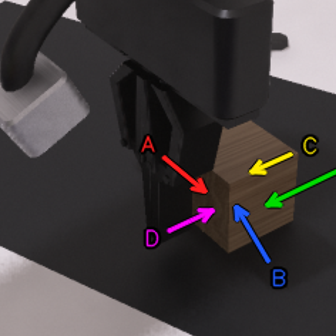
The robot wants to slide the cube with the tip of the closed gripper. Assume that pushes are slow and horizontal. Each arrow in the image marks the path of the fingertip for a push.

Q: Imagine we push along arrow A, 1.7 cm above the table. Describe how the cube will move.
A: It slides, and turns counterclockwise by about 10° (seen from above).
